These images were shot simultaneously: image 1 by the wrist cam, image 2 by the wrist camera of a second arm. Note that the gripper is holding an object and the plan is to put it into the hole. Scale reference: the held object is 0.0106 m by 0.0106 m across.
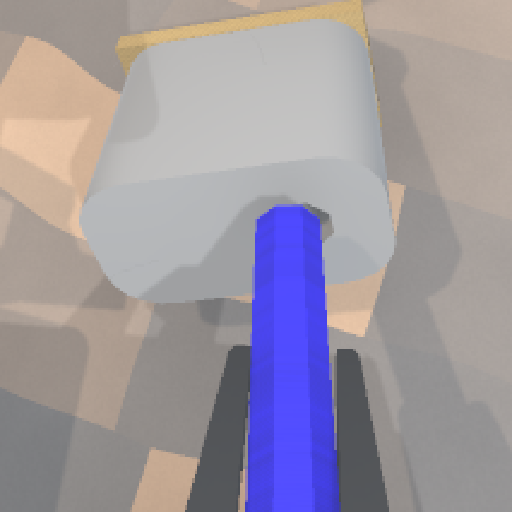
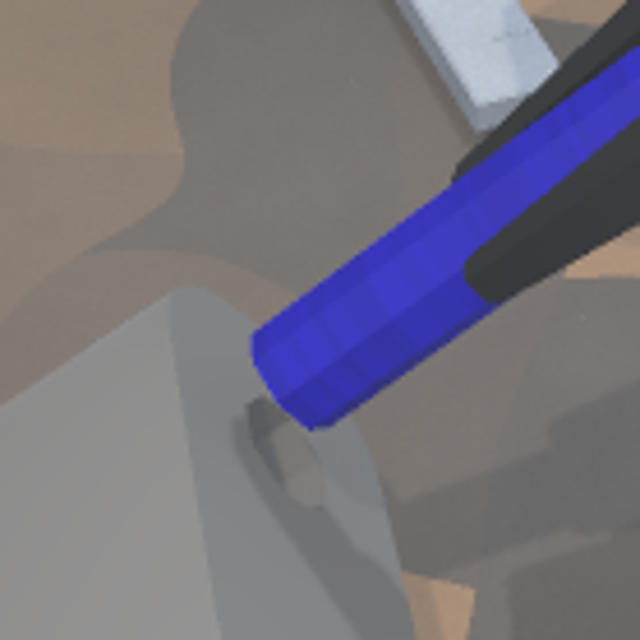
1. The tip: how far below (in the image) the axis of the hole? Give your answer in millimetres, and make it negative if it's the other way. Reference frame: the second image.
-5.6
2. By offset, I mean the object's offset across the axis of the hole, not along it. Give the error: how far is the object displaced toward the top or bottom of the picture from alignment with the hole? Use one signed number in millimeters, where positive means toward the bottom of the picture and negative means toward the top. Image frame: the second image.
-5.6 mm
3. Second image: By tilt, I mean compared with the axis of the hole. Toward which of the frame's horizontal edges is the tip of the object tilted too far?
Toward the bottom edge
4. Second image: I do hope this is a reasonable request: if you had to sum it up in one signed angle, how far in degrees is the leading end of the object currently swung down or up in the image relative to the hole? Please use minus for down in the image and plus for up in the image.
-3°
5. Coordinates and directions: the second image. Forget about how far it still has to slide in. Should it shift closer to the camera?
No
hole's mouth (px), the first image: (298, 227)
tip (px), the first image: (287, 228)
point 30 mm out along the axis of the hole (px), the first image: (297, 399)
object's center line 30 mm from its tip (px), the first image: (290, 415)
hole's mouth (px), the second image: (288, 452)
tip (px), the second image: (289, 382)
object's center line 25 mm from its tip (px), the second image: (497, 230)
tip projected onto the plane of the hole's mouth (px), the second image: (235, 416)
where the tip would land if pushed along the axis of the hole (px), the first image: (288, 197)
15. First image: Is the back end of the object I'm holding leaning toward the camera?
Yes.
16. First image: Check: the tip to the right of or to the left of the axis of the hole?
left
